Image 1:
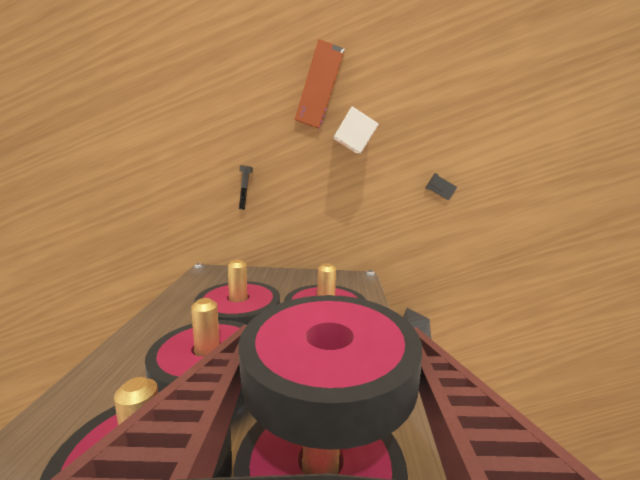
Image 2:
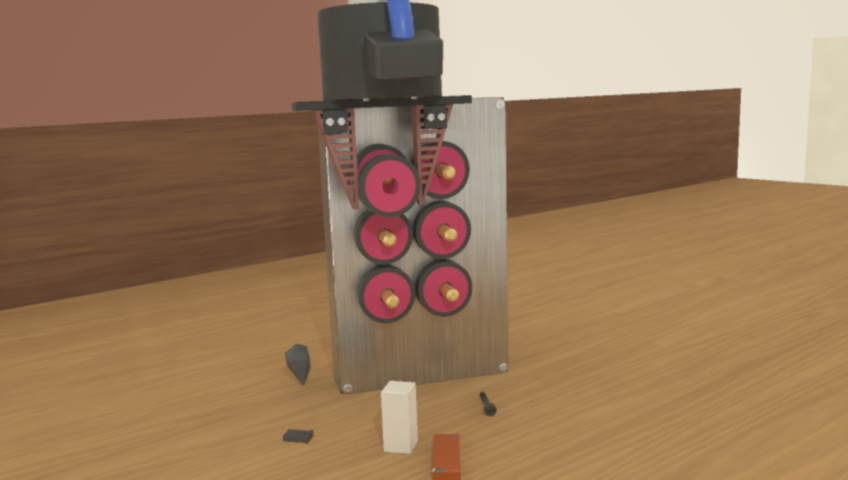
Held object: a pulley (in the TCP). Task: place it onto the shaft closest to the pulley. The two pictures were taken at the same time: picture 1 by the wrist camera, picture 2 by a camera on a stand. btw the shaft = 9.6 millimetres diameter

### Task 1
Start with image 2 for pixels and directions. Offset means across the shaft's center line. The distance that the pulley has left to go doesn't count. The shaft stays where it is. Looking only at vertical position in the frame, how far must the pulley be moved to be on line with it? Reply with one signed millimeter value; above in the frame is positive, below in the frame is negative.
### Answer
+5.5 mm

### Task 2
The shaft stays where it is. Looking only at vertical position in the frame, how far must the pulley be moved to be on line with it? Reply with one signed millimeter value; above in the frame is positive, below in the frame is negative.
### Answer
+5.5 mm

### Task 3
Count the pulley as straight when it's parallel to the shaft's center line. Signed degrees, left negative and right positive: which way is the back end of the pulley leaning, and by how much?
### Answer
+2°

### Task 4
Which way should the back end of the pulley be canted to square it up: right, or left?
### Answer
It should be canted left.

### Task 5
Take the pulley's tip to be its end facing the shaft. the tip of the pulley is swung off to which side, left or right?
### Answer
left

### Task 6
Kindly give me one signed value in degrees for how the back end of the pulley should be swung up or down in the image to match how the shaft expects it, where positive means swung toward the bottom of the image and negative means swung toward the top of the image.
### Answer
+2°

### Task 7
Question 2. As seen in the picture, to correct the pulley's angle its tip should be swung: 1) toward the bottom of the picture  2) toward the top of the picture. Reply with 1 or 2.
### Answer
2

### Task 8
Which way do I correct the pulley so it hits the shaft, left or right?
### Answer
right
